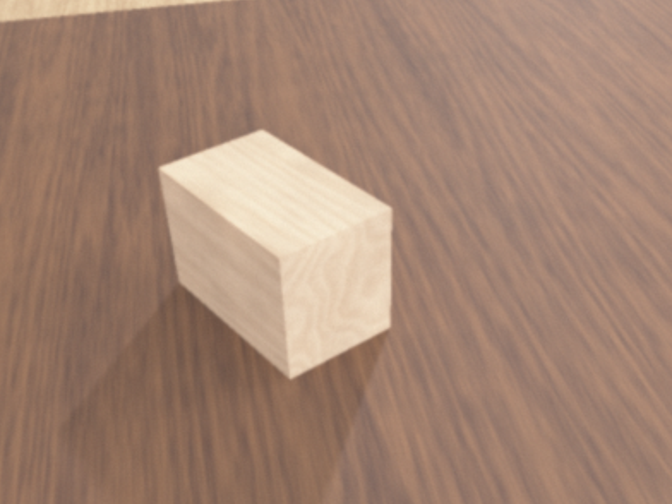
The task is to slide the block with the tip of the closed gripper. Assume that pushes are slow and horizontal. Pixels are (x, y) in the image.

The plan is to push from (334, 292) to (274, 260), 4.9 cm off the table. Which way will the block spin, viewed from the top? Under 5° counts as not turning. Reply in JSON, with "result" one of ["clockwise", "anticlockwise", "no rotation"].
{"result": "clockwise"}
